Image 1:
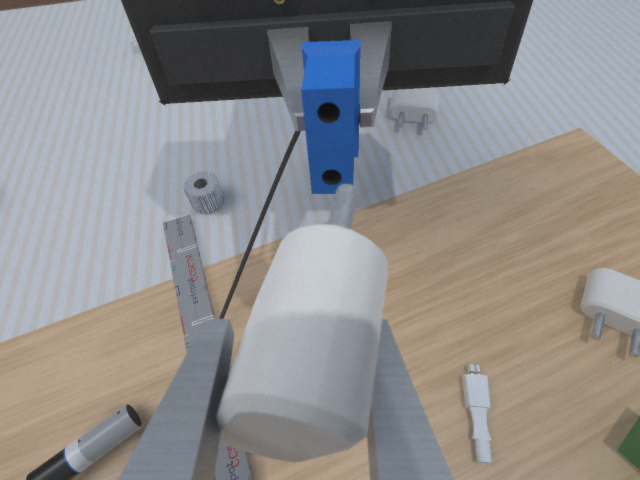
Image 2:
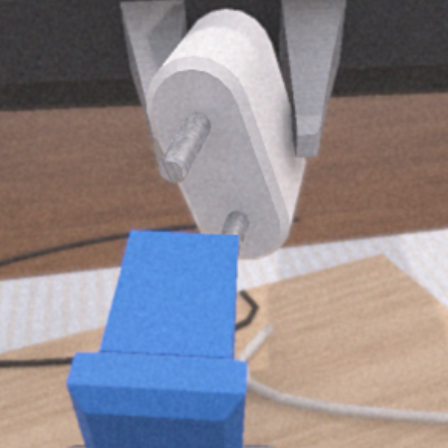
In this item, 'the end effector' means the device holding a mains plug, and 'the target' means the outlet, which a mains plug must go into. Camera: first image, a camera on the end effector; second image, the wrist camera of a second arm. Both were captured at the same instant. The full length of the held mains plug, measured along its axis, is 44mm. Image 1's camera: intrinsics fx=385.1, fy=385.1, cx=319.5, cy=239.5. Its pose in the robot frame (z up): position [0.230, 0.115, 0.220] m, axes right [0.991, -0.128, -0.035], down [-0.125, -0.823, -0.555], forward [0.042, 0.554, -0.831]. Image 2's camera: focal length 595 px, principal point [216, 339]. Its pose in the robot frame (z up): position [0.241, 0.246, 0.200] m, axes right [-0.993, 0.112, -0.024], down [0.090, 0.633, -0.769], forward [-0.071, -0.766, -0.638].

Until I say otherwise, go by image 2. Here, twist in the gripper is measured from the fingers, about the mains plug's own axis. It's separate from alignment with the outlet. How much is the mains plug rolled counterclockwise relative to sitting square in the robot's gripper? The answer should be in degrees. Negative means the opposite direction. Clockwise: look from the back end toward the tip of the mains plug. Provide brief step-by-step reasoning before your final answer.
Across its tip, its midline runs from [184, 228] to [208, 222]
Square in the fingers, that would run from [183, 224] to [209, 226]
So it's rolled about 19° clockwise
Final answer: -19

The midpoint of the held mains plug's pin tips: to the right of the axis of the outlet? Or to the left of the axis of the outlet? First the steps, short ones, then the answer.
Tip at [196, 225], outlet at [189, 329]
Gap along the axis ≈ 23.6 mm
Pushed straight in, it lands at [180, 337]
Its miss has a component of 8.2 px left
Scale that way ≈ 7.78 px/mm
Offset = 8.2 / 7.78 = 1.1 mm
Final answer: left

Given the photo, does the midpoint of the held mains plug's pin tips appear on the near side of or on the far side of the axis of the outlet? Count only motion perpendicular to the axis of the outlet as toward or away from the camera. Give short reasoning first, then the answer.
Image 2: tip at [196, 225], outlet at [189, 329]
Image 1: tip at [331, 218], outlet at [330, 147]
Let g be the gap along the axis, d the offset away from image 2's camera, and s the offset to the right in image 2
s ≈ -1.1 mm
In image 2 it looks 16.2 mm out along the axis: 0.74 g - 0.68 d - 0.01 s = 16.2
In image 1 it looks 14.6 mm out along the axis: 0.57 g + 0.8 d + 0.2 s = 14.6
Solving: g = 23.5 mm, d = 1.8 mm
Final answer: far side

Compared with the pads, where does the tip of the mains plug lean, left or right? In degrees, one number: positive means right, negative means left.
-12

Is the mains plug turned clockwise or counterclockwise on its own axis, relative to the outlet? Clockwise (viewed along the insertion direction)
clockwise

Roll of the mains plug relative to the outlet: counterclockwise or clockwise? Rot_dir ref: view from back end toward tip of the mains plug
clockwise

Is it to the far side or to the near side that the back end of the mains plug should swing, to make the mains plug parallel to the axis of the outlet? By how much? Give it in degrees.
near side, 2°
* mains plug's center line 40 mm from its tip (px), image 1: [280, 414]
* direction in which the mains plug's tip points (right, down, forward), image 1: [0.21, -0.77, 0.60]
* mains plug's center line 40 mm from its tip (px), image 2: [245, 117]
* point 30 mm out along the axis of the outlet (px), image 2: [207, 193]
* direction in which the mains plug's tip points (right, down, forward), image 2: [-0.22, 0.68, -0.70]
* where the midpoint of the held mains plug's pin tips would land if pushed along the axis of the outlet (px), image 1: [335, 152]
